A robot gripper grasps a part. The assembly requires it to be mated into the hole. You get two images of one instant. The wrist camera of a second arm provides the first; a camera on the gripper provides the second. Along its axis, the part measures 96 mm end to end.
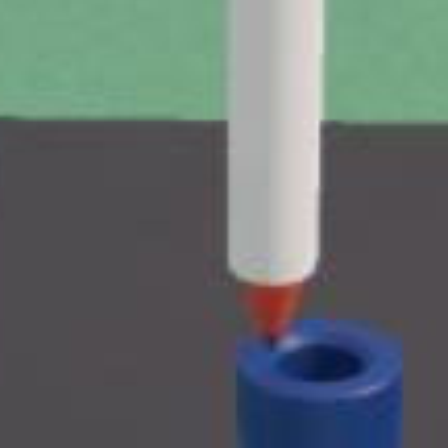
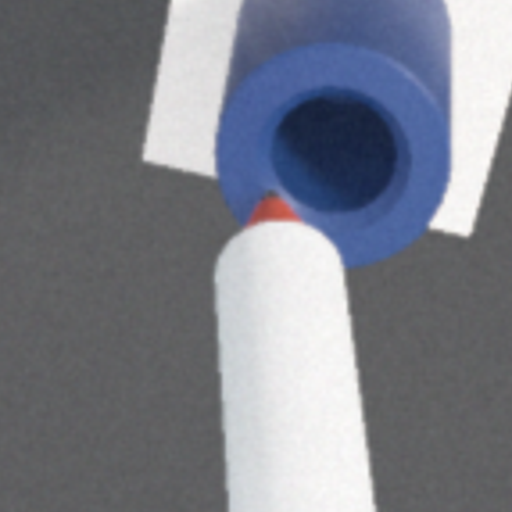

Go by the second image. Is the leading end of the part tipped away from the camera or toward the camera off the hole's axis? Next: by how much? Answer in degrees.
toward, 4 deg
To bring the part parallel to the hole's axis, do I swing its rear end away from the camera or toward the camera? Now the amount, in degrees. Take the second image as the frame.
toward, 4 deg
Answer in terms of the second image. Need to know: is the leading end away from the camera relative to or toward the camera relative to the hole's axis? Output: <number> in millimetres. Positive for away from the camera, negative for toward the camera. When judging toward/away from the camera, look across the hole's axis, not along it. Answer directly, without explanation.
4
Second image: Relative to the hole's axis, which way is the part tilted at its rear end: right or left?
right
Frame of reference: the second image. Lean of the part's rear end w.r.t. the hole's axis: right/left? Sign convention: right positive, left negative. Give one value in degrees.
7
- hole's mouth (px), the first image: [319, 356]
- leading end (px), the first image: [271, 349]
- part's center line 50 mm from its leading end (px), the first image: [275, 19]
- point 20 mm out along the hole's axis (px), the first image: [320, 223]
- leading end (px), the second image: [271, 194]
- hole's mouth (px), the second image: [333, 161]
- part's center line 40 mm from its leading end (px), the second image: [294, 441]
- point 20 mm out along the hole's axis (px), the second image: [324, 258]
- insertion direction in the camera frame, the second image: [0.02, -0.64, 0.77]
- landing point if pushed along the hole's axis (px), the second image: [271, 193]
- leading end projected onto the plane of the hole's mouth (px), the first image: [271, 350]
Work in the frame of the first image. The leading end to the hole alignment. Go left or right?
right
